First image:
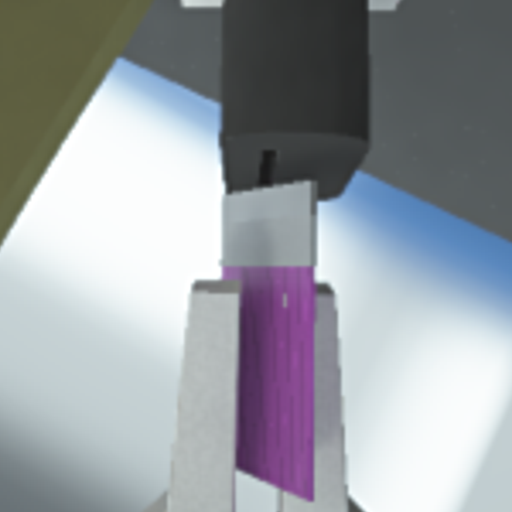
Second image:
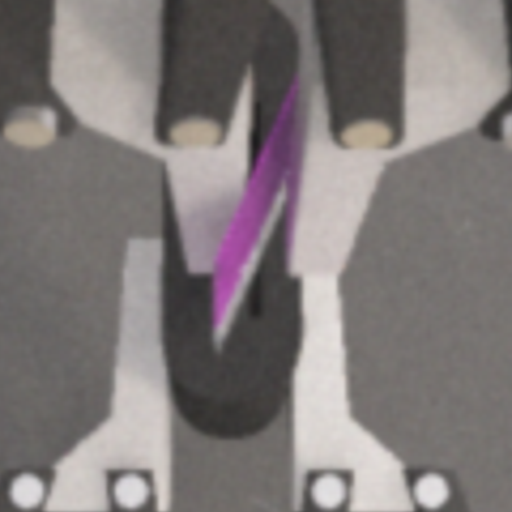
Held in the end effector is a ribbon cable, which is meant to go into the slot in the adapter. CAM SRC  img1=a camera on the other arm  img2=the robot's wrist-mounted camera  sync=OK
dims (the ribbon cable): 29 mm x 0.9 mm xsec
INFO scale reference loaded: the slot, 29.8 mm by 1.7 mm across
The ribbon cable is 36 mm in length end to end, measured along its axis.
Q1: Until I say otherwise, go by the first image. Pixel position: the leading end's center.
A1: (264, 188)

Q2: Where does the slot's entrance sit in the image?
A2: (267, 171)

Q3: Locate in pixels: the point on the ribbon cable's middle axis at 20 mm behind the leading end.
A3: (261, 347)

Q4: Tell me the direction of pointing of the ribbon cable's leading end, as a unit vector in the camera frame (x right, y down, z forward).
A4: [0.02, -0.97, 0.22]

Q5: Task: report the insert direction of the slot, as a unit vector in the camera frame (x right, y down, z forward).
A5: [0.01, -0.96, 0.30]

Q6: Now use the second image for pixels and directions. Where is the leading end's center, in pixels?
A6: (259, 250)

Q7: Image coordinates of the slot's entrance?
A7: (254, 206)

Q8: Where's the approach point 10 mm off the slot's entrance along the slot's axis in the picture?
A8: (257, 184)

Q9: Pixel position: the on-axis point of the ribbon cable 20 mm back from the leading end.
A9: (265, 194)

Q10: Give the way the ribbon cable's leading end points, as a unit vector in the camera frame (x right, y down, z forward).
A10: [-0.03, 0.29, 0.96]

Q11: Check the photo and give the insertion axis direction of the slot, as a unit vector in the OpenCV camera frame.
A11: [-0.03, 0.22, 0.98]

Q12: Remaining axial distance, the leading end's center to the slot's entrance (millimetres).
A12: 3.5 mm

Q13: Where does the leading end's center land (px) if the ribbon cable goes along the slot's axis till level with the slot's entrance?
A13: (258, 257)

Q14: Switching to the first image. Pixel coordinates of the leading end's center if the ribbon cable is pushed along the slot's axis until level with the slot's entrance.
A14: (265, 162)

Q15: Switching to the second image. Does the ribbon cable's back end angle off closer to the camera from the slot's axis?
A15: No

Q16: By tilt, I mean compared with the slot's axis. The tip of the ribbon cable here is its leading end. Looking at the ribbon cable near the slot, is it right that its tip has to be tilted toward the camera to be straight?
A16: No

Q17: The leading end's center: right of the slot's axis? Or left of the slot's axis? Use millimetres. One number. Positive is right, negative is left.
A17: 1.2

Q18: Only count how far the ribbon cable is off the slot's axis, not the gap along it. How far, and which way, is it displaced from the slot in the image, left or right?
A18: 1.2 mm right

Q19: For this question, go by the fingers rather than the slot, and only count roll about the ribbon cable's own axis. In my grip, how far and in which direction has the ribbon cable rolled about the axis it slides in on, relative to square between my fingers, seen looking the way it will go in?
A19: 23° clockwise

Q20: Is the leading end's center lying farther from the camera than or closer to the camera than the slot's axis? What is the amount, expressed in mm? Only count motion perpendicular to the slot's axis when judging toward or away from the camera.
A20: 6.8 mm closer

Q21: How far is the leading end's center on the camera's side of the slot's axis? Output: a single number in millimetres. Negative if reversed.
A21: 6.8

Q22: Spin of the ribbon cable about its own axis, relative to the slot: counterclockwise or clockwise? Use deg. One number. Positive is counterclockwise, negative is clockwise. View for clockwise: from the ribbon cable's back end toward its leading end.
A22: -23

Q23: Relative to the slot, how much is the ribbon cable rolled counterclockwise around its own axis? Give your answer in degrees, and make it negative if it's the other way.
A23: -23
